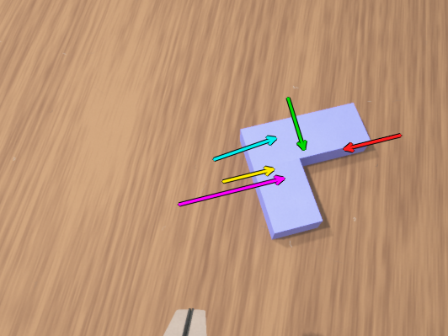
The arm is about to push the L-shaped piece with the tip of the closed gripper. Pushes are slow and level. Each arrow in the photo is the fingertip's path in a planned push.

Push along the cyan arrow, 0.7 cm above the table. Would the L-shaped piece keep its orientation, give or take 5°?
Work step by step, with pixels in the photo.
The push goes from (214, 159) to (274, 138).
In the photo, it goes mostly right.
The center of mass is at (297, 160).
The push's line passes above the center of mass.
Pushing right, above the center of mass, turns it clockwise.
Answer: No.
